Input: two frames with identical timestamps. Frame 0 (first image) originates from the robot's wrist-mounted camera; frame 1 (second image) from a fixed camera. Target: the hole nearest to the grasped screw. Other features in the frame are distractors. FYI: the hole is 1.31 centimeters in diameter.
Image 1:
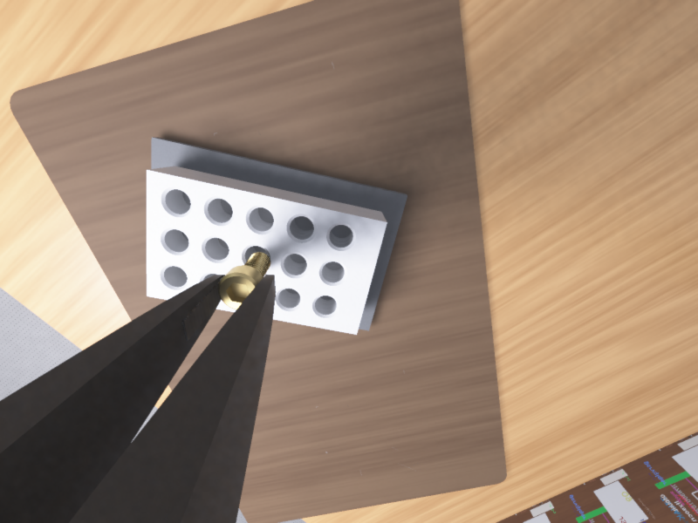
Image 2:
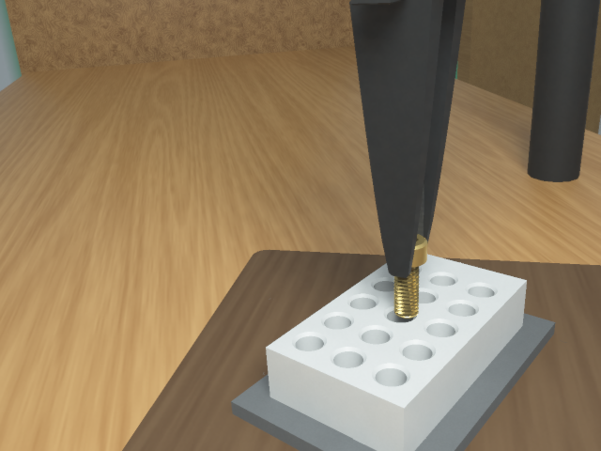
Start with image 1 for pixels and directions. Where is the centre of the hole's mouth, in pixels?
x=256, y=257

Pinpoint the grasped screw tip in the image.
x=260, y=261

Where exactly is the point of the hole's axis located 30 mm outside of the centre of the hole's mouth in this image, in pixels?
x=238, y=280

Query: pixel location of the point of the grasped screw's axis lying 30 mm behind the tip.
x=244, y=284

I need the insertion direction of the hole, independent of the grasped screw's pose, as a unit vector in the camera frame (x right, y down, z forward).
[-0.01, -0.35, 0.94]

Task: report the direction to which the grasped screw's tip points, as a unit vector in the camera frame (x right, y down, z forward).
[-0.01, -0.35, 0.94]

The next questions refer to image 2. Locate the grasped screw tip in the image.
x=406, y=312

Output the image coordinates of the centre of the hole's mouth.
x=400, y=314

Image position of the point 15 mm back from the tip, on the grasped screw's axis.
x=406, y=285

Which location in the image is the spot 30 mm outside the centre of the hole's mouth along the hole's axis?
x=400, y=258

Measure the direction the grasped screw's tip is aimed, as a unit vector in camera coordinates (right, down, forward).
[0.05, 0.92, 0.39]

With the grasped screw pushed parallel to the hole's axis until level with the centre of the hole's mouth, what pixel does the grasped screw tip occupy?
x=406, y=312

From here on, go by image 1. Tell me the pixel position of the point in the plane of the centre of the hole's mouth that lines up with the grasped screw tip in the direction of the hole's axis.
x=260, y=261

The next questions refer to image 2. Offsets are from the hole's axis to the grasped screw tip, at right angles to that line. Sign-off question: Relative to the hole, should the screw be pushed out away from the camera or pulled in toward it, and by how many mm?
In toward the camera, 1.5 mm

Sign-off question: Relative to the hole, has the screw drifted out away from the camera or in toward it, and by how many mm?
Out away from the camera, 1.5 mm
